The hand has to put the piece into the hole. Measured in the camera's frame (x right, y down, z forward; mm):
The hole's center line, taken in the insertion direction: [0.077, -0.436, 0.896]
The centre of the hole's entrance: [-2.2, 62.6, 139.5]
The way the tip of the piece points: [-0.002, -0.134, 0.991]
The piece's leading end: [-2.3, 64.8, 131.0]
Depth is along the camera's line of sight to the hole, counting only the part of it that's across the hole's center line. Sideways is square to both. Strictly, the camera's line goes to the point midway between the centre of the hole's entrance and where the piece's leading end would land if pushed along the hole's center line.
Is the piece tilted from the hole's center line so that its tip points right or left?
Left

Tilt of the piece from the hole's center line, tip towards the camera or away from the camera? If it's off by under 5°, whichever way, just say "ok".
Away

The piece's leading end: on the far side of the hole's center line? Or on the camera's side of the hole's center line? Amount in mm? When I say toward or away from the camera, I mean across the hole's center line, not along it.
Camera's side, 2 mm
